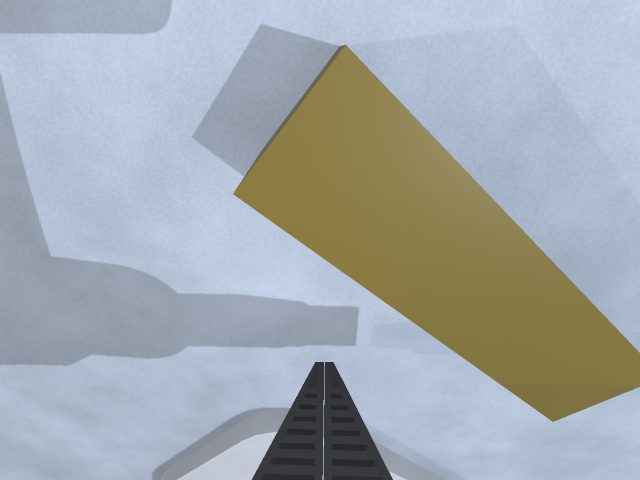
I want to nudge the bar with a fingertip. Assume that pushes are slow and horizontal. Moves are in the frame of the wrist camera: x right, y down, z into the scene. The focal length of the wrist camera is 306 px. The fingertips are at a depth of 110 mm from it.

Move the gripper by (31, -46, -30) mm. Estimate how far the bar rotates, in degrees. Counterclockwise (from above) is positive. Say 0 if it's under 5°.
-24
